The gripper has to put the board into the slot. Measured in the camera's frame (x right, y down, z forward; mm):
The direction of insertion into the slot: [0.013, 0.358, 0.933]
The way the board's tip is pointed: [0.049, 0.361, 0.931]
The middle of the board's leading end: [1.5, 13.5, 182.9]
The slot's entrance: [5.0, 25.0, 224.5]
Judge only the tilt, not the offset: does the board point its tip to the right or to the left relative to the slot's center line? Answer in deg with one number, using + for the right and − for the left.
2.0
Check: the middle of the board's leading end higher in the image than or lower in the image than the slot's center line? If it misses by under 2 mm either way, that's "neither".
lower
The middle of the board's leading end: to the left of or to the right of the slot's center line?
left
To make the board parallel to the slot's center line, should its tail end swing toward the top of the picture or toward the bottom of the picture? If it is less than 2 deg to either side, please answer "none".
none
